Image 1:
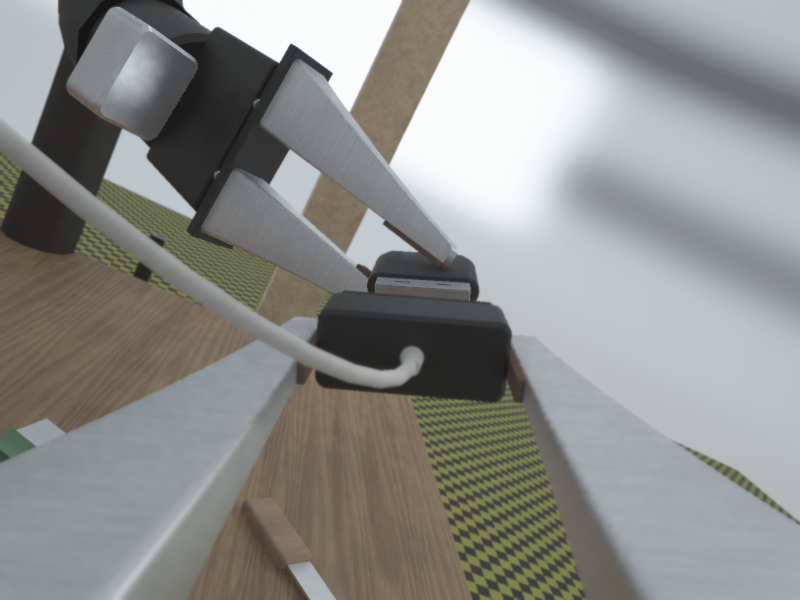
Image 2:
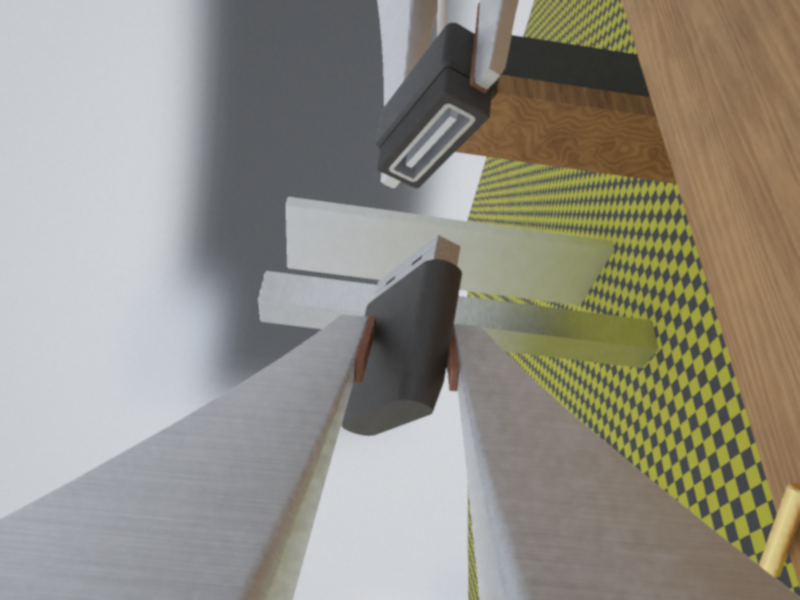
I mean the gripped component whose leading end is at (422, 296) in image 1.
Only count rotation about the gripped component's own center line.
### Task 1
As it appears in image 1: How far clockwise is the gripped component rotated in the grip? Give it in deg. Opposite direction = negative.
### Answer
-29
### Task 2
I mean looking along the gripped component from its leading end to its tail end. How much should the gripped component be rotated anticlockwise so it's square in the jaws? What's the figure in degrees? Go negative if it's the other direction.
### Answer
-29
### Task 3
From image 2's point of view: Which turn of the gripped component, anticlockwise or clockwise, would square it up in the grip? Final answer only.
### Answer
anticlockwise
